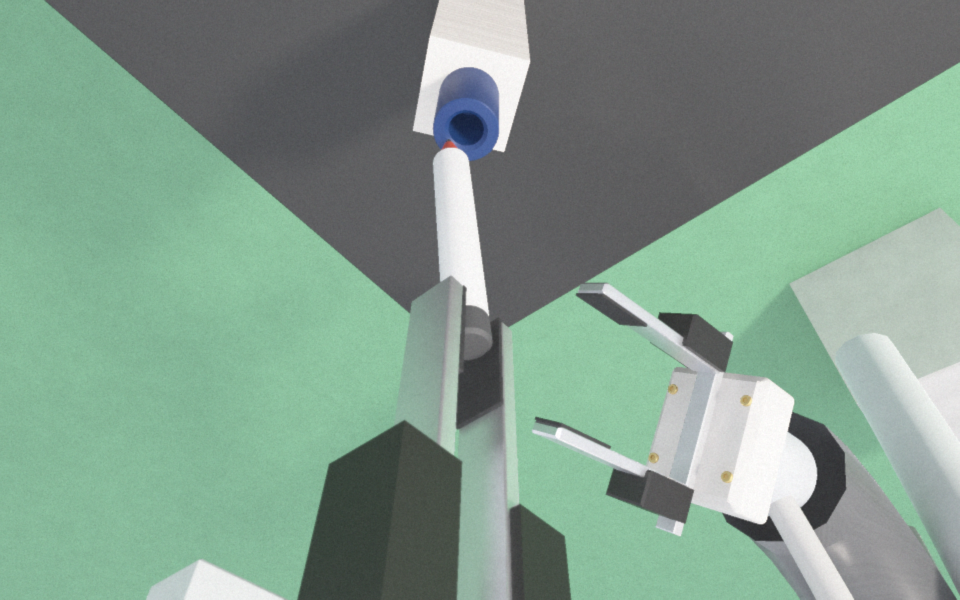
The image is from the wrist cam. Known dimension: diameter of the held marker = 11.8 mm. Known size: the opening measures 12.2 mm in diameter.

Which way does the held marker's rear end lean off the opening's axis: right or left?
right
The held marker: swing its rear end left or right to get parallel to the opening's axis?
left
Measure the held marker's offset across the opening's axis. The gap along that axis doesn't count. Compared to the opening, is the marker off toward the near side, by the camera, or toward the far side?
Toward the far side, 4.1 mm.
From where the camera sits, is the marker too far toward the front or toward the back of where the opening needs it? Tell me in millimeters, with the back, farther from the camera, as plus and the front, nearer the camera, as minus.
+4.1 mm
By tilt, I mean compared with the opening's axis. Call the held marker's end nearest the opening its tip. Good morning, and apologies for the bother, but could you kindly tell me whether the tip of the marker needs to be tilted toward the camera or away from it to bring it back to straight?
Away
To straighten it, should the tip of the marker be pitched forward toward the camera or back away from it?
The tip should be pitched back away from the camera.
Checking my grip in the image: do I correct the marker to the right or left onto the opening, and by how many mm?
Right, 5.6 mm
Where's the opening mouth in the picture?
(466, 131)
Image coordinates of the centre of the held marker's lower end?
(448, 140)
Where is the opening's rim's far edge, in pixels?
(464, 147)
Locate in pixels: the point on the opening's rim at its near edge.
(468, 114)
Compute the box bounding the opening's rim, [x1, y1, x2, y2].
[448, 114, 483, 147]
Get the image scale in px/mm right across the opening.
2.9
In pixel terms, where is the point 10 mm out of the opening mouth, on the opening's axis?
(464, 144)
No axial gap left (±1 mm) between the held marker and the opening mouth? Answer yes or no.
yes
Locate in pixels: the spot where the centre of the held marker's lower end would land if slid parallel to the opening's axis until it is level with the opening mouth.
(448, 139)
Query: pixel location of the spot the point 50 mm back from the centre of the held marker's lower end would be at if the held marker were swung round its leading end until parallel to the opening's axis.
(438, 217)
